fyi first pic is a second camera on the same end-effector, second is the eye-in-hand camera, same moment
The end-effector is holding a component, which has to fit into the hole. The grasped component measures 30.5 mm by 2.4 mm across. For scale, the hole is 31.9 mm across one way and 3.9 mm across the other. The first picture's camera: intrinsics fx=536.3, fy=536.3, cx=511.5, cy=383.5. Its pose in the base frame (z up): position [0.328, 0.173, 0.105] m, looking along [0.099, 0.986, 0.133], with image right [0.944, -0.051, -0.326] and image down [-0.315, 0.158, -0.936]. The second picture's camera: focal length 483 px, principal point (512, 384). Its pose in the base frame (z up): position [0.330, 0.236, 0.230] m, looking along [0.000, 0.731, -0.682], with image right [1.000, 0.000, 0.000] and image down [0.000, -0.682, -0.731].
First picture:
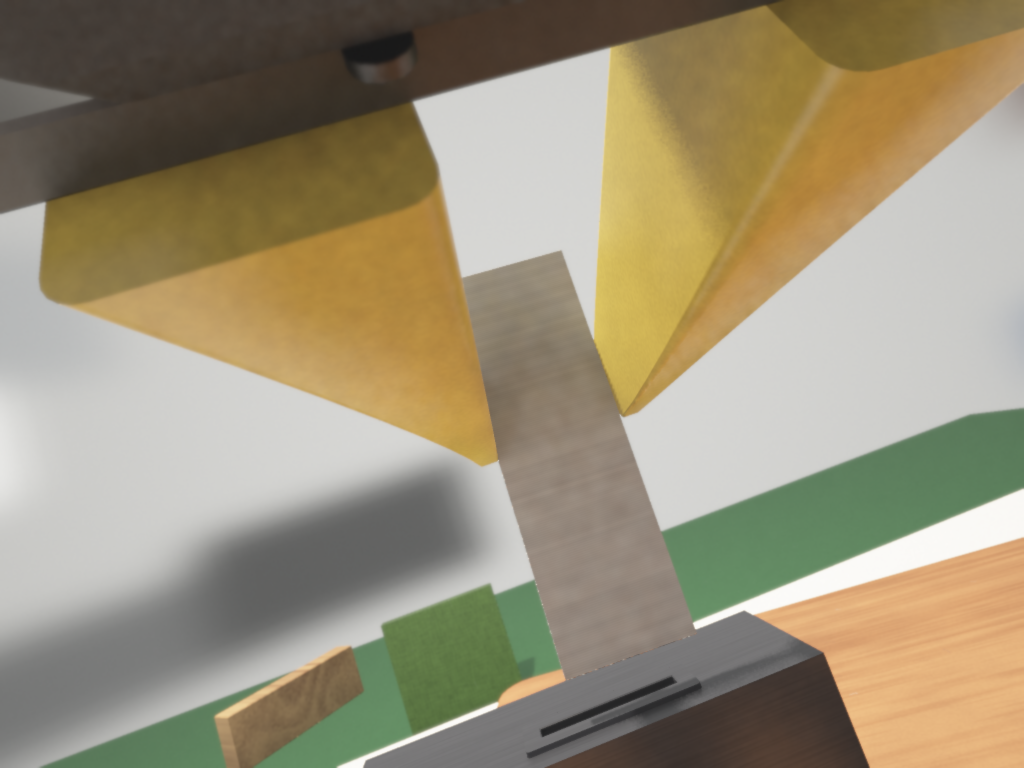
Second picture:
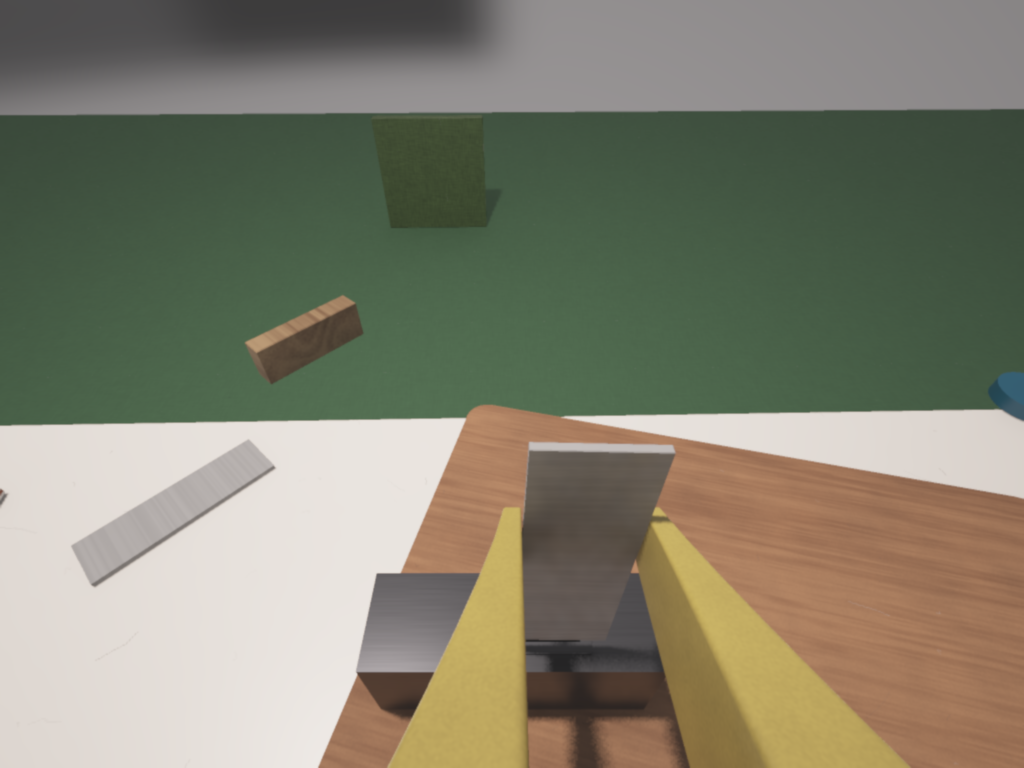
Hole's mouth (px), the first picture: (608, 705)
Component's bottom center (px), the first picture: (631, 655)
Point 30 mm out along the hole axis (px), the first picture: (562, 571)
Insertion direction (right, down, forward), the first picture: [0.33, 0.94, -0.13]
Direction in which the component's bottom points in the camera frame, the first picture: [0.30, 0.94, -0.18]
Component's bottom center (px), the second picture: (559, 636)
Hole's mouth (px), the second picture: (534, 635)
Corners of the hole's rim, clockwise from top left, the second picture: (489, 630), (579, 630), (580, 641), (489, 641)
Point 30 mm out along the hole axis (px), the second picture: (537, 599)
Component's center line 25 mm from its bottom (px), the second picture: (567, 601)
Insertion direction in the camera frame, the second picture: [0.00, 0.73, 0.68]
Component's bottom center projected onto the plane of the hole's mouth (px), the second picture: (557, 646)
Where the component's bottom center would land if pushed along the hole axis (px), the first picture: (646, 698)
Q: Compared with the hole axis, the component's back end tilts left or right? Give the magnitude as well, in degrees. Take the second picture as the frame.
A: 1.3 degrees right
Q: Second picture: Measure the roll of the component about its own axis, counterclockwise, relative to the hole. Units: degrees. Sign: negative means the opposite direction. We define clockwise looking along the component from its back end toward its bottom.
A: 0.0
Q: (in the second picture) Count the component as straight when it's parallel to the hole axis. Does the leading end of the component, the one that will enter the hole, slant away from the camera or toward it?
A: toward
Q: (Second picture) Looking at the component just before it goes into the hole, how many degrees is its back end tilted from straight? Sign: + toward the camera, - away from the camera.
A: -2.7°
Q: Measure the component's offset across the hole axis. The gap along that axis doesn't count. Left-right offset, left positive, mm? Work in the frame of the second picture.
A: -8 mm
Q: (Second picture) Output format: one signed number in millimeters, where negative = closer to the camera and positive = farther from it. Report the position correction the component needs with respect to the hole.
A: 2
